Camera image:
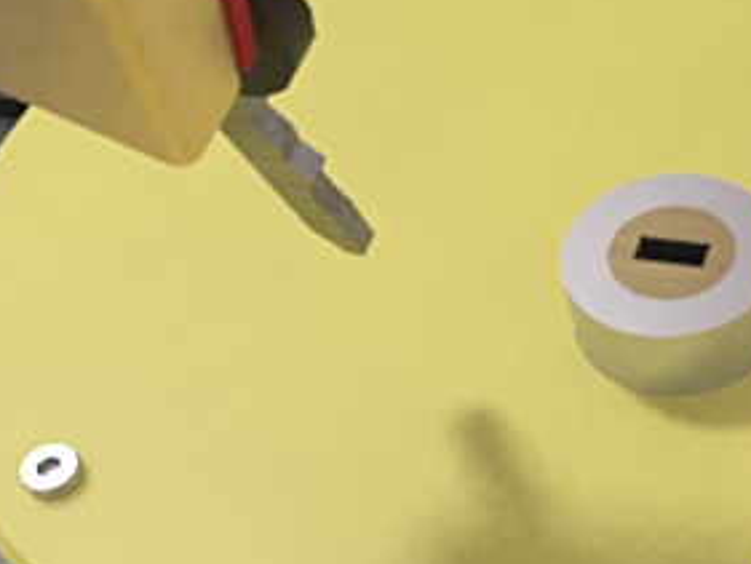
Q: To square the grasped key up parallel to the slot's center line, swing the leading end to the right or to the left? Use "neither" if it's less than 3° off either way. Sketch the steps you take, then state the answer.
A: Leading end at [361, 243]
10 mm back along its center line: [302, 176]
If it were straight, that would be at [329, 158]
The difference has a component of 30.0 px to the left
At about 12.21 px/mm, that's 30.0 / 12.21 = 2.5 mm
Its top leans asin(2.5 / 10) = 14° that way, so its leading end points to the right
Answer: Left
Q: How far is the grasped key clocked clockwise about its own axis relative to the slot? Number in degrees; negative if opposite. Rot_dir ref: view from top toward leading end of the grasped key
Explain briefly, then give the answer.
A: Across its leading end, its midline runs from [355, 254] to [367, 231]
Matched to the slot, that would run from [357, 255] to [365, 231]
So it's rolled about 11° clockwise
Answer: 11
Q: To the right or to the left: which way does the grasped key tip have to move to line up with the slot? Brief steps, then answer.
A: Leading end at [361, 243], slot at [671, 252]
Gap along the axis ≈ 6.7 mm
Pushed straight in, it lands at [380, 295]
Its miss has a component of 292.5 px to the left
Scale that way ≈ 10.84 px/mm
Offset = 292.5 / 10.84 = 27.0 mm
Answer: Right
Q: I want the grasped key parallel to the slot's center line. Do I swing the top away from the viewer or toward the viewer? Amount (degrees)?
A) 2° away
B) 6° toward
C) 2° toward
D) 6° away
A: D
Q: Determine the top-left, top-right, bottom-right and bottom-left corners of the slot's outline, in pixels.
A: [640, 235], [711, 244], [703, 268], [632, 259]
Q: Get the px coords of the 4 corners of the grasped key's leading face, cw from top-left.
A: [358, 230], [375, 233], [363, 256], [347, 253]
